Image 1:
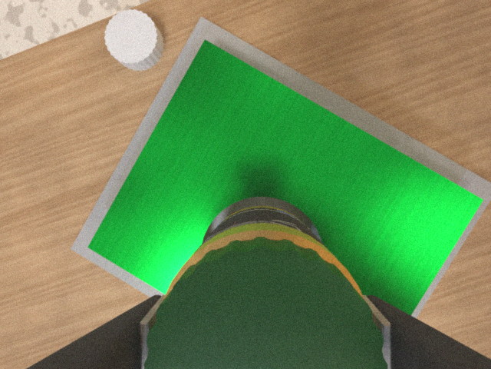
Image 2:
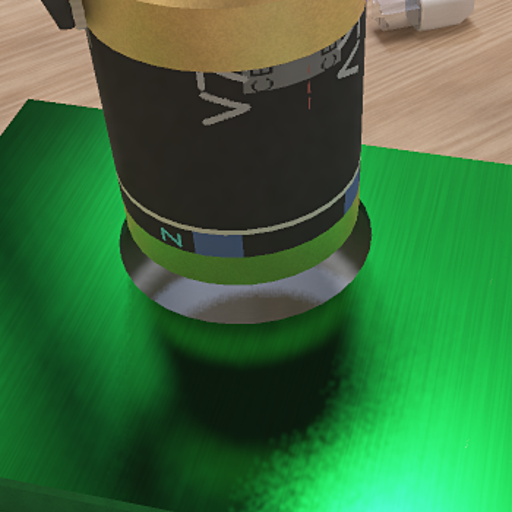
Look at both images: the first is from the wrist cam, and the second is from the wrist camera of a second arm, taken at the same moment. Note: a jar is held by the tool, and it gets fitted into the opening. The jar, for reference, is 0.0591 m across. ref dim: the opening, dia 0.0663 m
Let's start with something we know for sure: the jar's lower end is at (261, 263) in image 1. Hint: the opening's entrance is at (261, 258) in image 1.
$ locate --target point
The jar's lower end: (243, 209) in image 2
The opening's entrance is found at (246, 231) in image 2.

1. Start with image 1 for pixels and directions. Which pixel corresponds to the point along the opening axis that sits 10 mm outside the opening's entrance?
(261, 264)

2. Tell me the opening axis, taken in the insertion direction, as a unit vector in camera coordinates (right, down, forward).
[0.05, -0.02, 1.00]

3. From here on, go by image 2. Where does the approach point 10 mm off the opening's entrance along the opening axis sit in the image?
(243, 202)

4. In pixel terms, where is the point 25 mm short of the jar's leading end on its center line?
(236, 128)

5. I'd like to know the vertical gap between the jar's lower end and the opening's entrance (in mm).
7 mm

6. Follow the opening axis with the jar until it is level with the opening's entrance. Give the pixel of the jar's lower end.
(245, 230)

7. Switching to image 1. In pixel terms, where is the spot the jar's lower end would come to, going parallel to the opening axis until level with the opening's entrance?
(261, 259)
